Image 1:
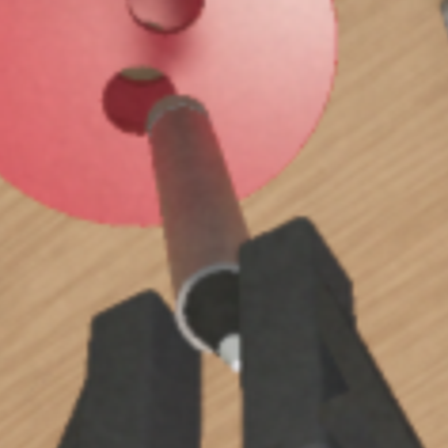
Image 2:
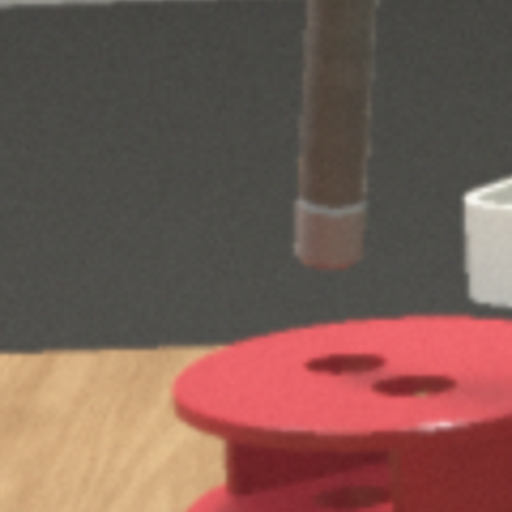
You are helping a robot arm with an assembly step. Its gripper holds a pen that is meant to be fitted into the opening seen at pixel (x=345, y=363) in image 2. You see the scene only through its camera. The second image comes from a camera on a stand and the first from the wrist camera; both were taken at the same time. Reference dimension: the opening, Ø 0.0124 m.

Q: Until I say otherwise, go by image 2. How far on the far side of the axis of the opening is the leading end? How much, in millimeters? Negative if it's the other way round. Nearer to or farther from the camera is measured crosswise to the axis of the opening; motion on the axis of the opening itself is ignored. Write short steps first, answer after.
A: Image 2: leading end at [328, 259], opening at [345, 363]
Image 1: leading end at [178, 124], opening at [139, 101]
Let g be the gap along the axis, d the offset away from image 2's camera, and s the offset to the right in image 2
s ≈ -1.6 mm
In image 2 it looks 15.1 mm out along the axis: 0.97 g + 0.25 d = 15.1
In image 1 it looks 5.9 mm across the axis (right is positive): -0.68 d - 0.73 s = 5.9
Solving: g = 17.4 mm, d = -7.0 mm
=> -7.0

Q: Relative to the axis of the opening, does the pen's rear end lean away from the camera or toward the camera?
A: Toward

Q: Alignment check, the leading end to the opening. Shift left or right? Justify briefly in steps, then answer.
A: Leading end at [328, 259], opening at [345, 363]
Gap along the axis ≈ 17.4 mm
Pushed straight in, it lands at [335, 376]
Its miss has a component of 10.8 px left
Scale that way ≈ 6.88 px/mm
Offset = 10.8 / 6.88 = 1.6 mm
=> Right

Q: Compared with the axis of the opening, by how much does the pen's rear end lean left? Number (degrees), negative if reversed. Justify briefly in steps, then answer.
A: Leading end at [328, 259]
30 mm back along its center line: [338, 62]
If it were straight, that would be at [315, 52]
The difference has a component of 22.7 px right
At about 7.09 px/mm, that's 22.7 / 7.09 = 3.2 mm
Its rear end leans asin(3.2 / 30) = 6° that way, so its leading end points left
=> -6
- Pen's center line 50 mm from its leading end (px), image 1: [201, 217]
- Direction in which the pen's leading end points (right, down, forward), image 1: [-0.08, -0.35, 0.93]
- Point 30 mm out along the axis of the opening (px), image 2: [333, 162]
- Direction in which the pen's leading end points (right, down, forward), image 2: [-0.05, 0.90, 0.43]
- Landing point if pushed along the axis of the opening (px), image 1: [177, 79]

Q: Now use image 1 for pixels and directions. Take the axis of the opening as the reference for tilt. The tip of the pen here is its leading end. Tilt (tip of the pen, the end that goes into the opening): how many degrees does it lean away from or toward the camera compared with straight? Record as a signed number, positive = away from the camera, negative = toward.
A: 11°

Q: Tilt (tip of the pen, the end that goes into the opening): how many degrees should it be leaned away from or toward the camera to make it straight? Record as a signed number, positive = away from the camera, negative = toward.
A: -11°
